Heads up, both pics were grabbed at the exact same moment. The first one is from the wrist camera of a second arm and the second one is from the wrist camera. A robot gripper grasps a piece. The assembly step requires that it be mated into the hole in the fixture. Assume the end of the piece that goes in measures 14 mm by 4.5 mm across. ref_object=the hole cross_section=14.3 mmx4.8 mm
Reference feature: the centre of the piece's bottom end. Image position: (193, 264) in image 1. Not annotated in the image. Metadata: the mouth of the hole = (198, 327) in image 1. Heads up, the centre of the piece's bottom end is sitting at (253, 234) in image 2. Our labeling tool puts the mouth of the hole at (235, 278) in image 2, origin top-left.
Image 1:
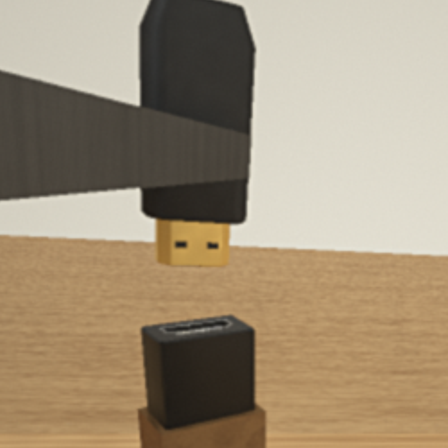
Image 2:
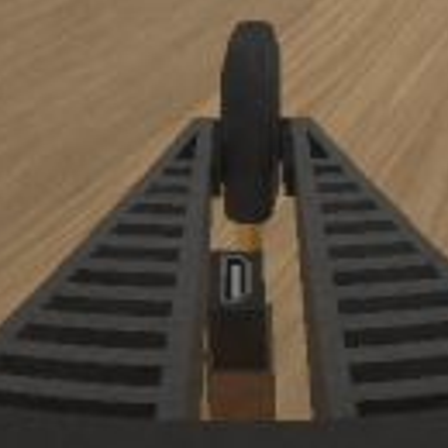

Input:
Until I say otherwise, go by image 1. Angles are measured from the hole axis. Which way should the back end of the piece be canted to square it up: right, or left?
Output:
It should be canted left.
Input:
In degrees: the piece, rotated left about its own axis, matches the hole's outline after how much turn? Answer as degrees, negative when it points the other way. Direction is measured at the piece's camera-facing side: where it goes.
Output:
-9
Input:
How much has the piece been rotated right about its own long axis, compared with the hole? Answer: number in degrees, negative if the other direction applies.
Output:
-9
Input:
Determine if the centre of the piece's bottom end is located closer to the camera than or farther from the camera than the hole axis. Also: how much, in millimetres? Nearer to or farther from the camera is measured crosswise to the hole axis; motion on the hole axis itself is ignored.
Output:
closer, 4.8 mm
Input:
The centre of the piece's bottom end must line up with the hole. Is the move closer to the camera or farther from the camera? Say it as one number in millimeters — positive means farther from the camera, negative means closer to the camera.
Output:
4.8
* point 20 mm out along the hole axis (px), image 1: (194, 234)
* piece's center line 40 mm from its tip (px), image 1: (199, 40)
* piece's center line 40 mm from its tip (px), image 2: (251, 65)
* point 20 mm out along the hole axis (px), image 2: (231, 209)
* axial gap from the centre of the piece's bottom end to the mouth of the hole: 14.9 mm
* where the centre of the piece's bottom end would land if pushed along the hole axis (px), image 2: (256, 284)
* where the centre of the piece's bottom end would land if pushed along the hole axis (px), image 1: (197, 334)
